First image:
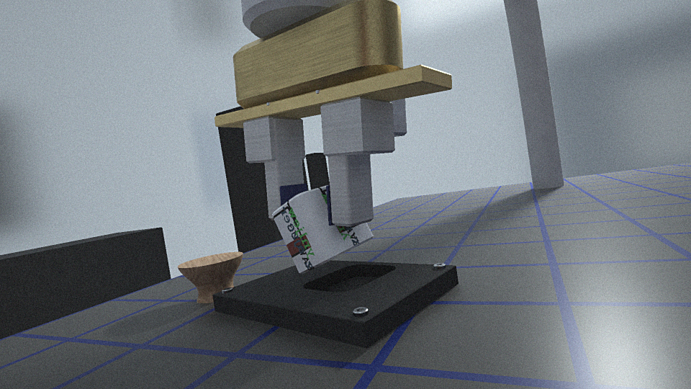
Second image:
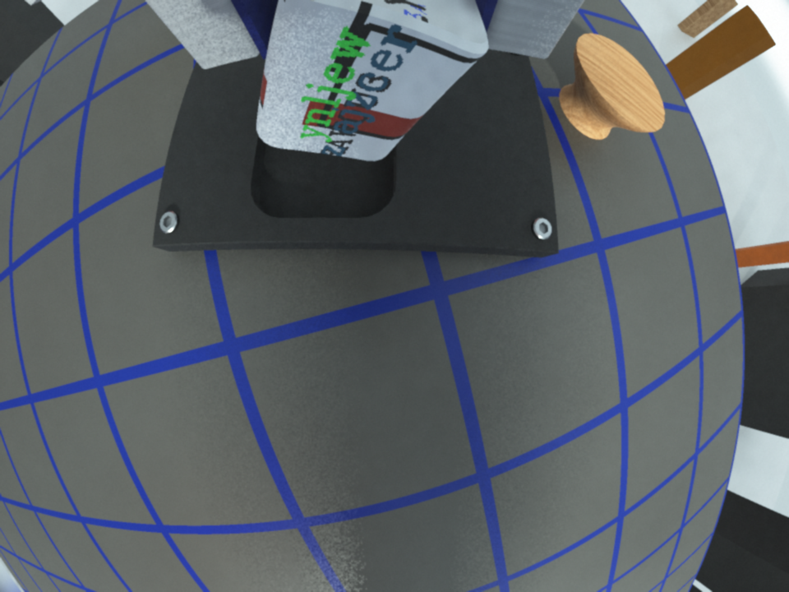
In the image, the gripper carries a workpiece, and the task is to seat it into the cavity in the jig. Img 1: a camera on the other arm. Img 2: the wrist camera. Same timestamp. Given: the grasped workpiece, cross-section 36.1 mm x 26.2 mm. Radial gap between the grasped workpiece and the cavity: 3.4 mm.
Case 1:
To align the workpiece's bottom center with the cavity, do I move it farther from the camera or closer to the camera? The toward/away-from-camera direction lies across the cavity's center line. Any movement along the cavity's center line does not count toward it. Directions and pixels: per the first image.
farther
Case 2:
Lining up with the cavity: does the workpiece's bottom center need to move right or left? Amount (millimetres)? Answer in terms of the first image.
4 mm right
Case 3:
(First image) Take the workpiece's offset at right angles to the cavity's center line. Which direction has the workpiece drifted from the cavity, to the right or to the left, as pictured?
It has drifted to the left.
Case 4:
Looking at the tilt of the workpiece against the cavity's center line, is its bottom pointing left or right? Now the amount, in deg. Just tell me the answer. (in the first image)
17° right
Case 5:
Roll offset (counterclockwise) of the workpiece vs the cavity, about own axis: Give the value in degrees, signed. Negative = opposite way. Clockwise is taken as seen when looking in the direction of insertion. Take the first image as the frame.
1
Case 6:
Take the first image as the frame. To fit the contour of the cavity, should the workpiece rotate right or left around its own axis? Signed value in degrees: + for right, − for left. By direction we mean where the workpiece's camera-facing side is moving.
-1
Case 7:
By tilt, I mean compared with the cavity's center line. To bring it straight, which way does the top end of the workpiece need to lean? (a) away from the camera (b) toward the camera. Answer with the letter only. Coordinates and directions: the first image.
b
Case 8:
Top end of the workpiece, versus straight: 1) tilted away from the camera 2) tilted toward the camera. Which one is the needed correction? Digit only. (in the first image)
2
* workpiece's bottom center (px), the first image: (338, 255)
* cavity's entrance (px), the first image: (350, 276)
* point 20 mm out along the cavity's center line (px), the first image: (344, 236)
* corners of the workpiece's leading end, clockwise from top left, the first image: (299, 275), (344, 252), (375, 237), (330, 260)
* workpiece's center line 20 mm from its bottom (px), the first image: (320, 219)
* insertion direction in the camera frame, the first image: [0.15, 0.99, 0.03]
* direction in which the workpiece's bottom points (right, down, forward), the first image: [0.44, 0.89, -0.13]
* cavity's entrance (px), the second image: (325, 131)
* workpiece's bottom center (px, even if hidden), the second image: (329, 86)
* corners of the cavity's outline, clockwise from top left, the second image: (272, 68), (397, 67), (395, 219), (246, 219)
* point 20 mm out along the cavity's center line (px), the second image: (315, 78)
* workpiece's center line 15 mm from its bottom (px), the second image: (353, 34)
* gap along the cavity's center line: 12 mm
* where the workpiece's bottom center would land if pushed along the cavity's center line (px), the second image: (333, 114)
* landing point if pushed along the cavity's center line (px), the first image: (341, 279)
